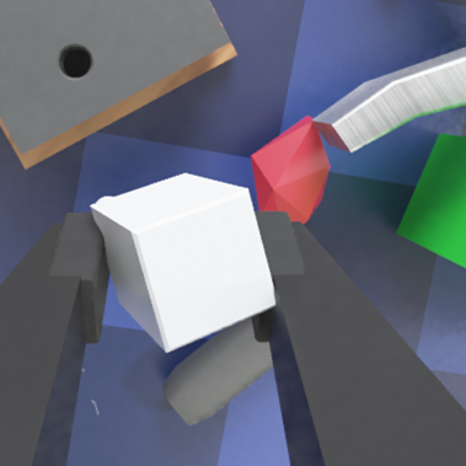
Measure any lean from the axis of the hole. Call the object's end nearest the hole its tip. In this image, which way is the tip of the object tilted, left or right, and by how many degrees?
Left, 13 degrees
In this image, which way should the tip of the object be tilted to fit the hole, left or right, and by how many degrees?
Right, 13 degrees
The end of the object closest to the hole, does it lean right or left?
It leans left.
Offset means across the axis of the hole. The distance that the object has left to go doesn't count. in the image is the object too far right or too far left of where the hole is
too far right
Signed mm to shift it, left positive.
6.8 mm
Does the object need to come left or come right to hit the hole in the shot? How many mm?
Left, 6.8 mm
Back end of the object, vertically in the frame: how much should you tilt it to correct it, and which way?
2°, down
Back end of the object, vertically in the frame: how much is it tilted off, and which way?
2°, up
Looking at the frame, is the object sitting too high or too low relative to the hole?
Too low
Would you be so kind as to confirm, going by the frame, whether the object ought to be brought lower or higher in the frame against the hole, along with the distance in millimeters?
Higher, 32.7 mm
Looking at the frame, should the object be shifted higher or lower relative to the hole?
Higher
